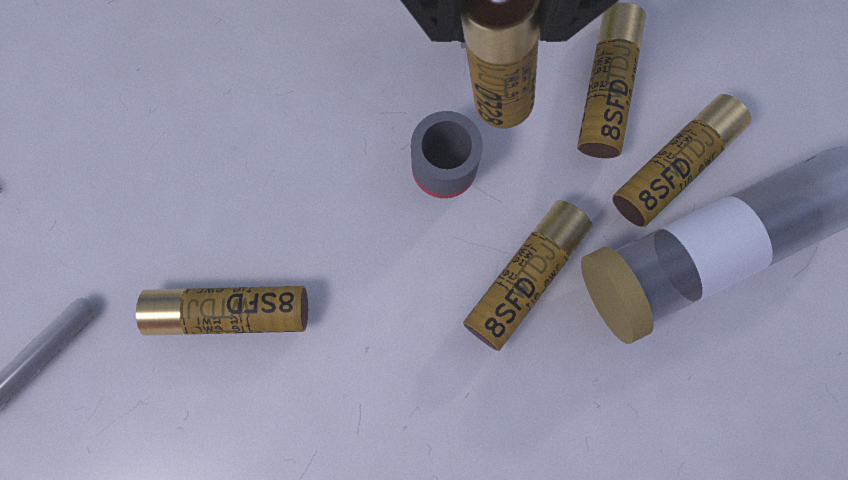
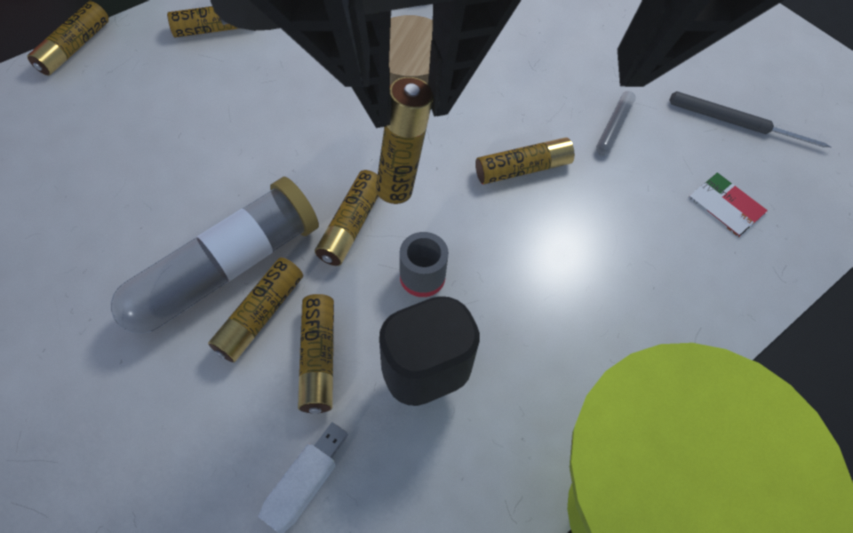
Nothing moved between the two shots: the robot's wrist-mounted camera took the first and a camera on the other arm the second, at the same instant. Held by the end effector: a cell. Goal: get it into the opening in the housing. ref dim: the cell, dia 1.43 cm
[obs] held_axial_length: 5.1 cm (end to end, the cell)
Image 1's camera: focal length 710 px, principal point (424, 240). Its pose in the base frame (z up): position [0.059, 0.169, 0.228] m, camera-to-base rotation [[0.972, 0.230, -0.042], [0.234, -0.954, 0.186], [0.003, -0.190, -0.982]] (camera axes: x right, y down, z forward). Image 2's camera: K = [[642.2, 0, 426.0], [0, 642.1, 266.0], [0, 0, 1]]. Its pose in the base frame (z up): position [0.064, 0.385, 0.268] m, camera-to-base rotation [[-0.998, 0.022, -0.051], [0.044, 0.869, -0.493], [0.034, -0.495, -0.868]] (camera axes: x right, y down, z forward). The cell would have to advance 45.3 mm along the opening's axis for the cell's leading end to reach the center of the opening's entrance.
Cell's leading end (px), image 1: (504, 100)
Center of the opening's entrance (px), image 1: (446, 145)
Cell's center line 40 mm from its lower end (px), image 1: (500, 19)
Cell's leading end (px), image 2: (394, 189)
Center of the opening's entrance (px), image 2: (424, 252)
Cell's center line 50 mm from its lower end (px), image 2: (411, 91)
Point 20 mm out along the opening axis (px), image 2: (425, 227)
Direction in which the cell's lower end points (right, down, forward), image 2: [-0.16, 0.53, 0.84]
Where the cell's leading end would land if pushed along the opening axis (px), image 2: (395, 250)
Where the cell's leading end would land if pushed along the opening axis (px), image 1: (487, 158)

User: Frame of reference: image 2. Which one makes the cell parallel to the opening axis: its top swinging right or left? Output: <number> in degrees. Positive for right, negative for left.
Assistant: -7

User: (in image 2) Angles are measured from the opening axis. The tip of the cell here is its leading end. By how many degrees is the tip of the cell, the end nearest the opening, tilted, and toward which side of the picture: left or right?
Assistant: 7° to the left

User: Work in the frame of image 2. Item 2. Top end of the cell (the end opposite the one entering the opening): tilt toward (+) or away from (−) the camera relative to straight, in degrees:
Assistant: -3°

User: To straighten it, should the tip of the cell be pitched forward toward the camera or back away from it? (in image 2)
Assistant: The tip should be pitched back away from the camera.

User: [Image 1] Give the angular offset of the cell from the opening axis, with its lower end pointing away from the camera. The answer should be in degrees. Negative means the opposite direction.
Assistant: 2

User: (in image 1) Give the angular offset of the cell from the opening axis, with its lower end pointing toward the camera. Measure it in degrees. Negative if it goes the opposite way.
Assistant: -2
